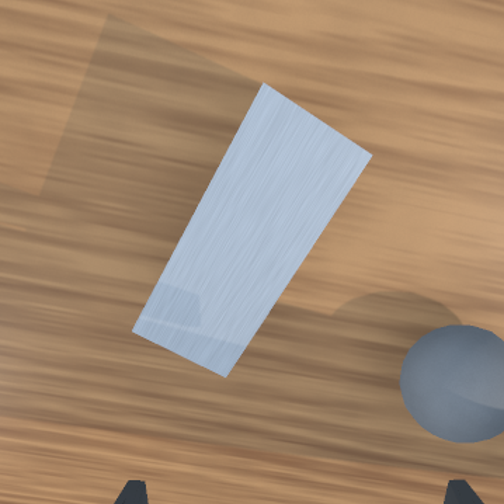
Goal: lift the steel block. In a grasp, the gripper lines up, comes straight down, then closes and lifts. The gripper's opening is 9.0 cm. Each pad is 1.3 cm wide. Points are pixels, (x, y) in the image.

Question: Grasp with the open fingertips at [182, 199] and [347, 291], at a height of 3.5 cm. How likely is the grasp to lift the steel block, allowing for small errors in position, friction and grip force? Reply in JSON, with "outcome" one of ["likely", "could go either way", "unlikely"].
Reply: {"outcome": "could go either way"}
